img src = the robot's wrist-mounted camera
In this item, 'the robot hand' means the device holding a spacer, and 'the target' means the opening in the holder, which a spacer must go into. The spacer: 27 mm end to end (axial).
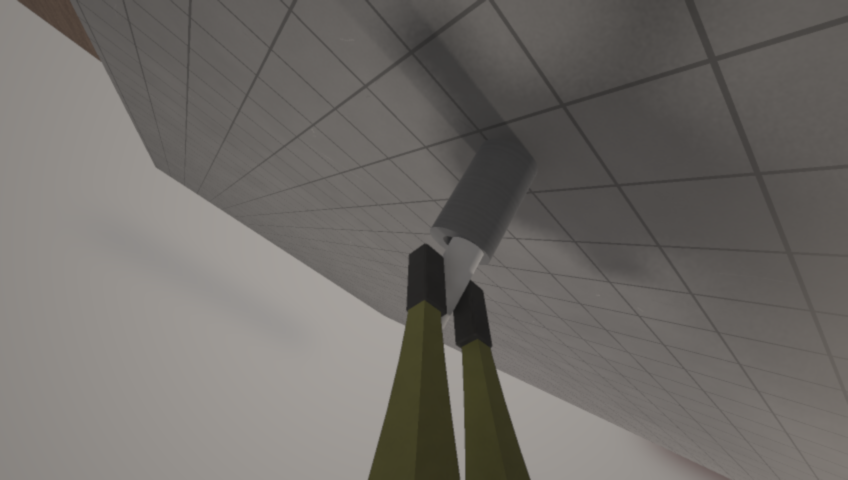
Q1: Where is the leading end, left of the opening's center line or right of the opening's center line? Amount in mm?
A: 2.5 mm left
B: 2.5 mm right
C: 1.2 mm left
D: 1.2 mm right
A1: B
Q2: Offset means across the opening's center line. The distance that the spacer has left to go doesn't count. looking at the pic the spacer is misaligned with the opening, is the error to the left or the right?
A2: to the right
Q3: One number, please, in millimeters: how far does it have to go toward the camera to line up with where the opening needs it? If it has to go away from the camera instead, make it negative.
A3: -4.6 mm
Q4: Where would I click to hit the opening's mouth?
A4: (459, 246)
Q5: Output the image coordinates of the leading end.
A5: (467, 246)
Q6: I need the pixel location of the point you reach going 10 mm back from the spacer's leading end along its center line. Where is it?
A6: (452, 273)
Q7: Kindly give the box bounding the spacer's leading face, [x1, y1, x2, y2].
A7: [452, 236, 483, 256]
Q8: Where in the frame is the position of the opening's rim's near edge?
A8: (461, 241)
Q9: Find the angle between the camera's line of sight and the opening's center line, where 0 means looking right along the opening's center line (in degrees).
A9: 72 deg
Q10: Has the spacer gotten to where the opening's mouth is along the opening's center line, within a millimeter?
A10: Yes
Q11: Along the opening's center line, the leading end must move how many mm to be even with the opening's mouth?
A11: 0.2 mm
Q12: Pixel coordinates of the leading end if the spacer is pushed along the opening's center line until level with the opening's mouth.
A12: (467, 246)
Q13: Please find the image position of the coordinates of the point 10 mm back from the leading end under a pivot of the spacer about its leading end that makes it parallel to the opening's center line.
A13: (452, 273)
